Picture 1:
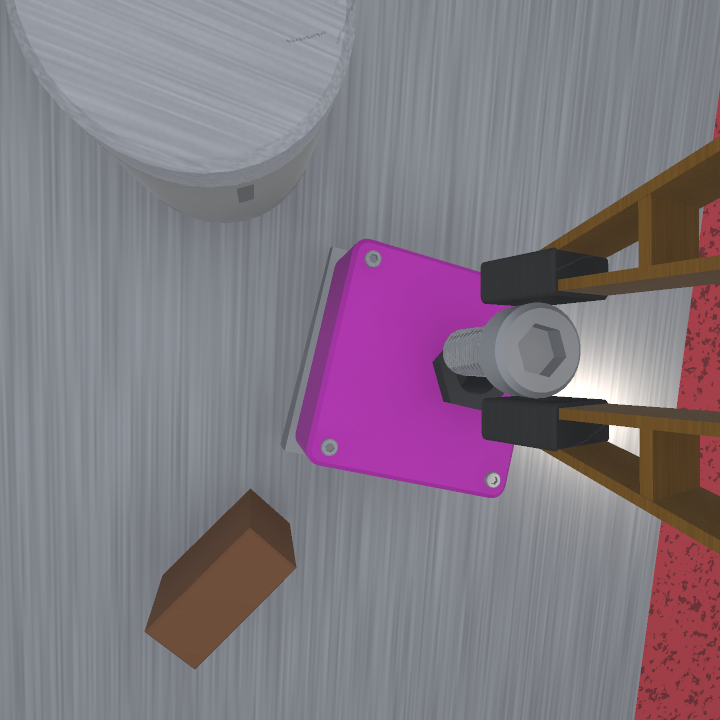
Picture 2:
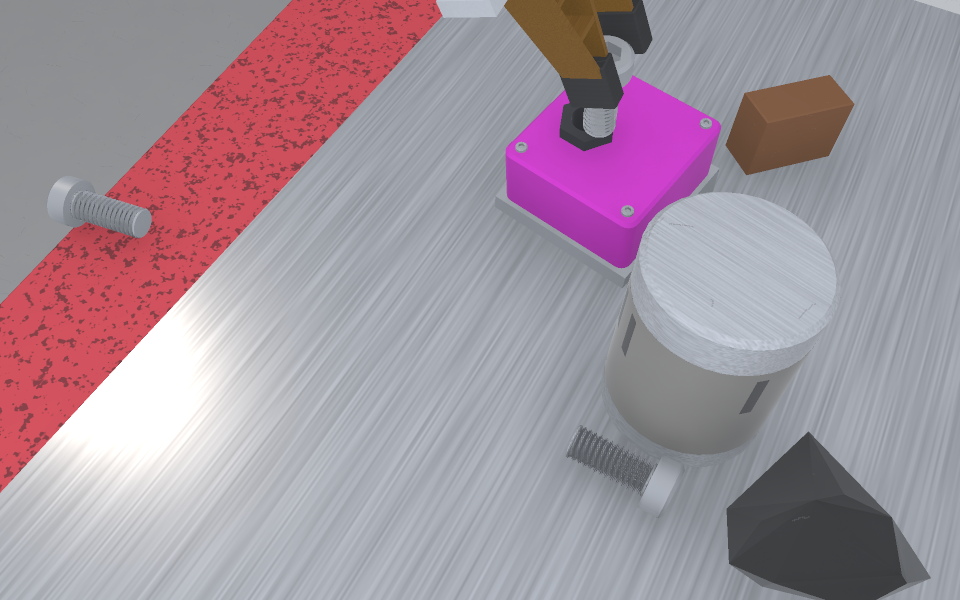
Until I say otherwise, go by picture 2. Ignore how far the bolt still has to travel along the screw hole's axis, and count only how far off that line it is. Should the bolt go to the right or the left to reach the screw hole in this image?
The left
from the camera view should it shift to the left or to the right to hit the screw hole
to the left
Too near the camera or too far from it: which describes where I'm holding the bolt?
Too near the camera.
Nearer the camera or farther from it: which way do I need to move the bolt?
Farther from it.
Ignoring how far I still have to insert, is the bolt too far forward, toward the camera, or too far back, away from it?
It's too far forward.
